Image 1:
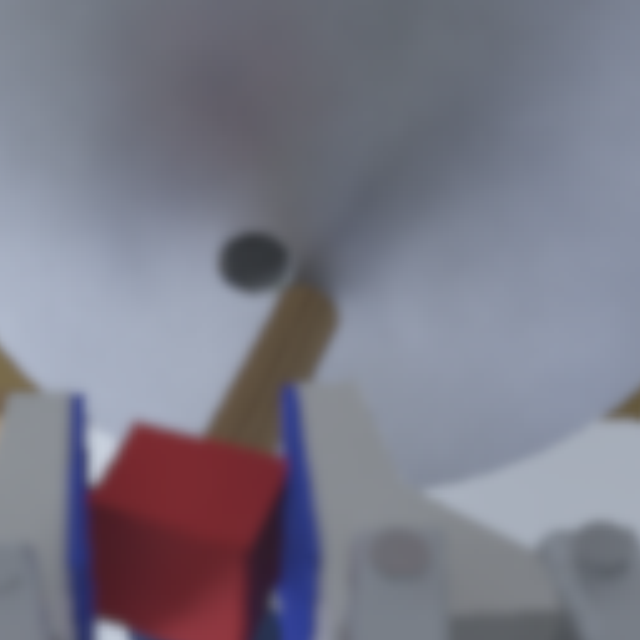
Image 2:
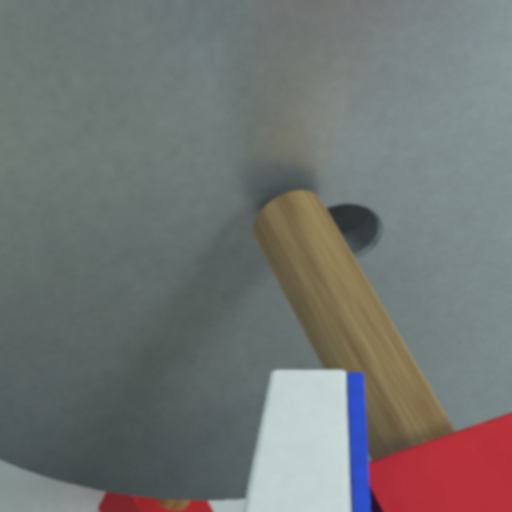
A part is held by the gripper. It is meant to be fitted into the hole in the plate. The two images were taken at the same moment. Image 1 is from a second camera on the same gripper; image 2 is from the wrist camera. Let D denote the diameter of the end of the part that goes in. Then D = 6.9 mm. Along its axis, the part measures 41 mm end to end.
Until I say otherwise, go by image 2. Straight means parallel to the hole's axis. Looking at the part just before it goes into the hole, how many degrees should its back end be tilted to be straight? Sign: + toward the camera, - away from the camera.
+3°
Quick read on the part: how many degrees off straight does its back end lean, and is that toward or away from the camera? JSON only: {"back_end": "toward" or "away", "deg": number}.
{"back_end": "away", "deg": 3}
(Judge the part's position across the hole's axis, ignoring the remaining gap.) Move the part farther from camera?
Yes
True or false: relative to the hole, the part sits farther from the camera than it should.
False
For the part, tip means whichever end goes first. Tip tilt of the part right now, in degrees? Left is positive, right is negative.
+16°
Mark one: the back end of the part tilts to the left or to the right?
right
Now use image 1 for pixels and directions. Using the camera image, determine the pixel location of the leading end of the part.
[307, 313]
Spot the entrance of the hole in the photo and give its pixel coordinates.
[255, 263]
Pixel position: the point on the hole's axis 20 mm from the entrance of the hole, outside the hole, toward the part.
[249, 389]
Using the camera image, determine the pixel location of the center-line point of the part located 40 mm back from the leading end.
[167, 581]
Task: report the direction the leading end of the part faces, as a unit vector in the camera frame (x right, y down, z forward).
[0.37, -0.58, 0.72]
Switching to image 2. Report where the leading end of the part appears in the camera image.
[288, 219]
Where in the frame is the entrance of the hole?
[341, 234]
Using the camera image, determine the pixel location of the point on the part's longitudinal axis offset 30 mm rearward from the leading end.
[438, 490]
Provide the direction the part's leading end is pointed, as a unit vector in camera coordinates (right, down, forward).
[-0.38, -0.78, 0.49]
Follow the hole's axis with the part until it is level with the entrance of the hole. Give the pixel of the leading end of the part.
[285, 203]
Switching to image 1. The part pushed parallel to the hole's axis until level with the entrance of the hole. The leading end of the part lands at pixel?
[307, 302]
